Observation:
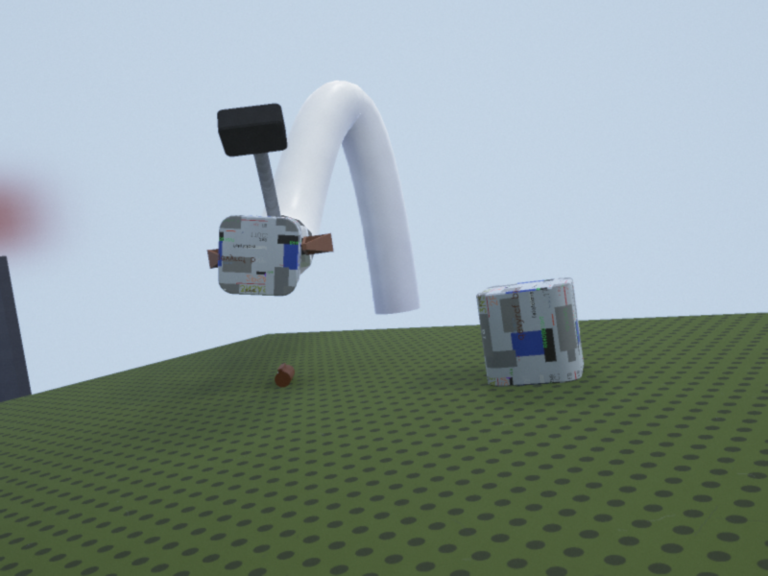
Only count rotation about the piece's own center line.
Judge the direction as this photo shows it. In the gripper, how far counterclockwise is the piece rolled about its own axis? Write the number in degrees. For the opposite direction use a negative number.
-11
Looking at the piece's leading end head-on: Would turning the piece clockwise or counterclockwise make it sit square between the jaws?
counterclockwise
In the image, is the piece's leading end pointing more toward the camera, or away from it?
toward
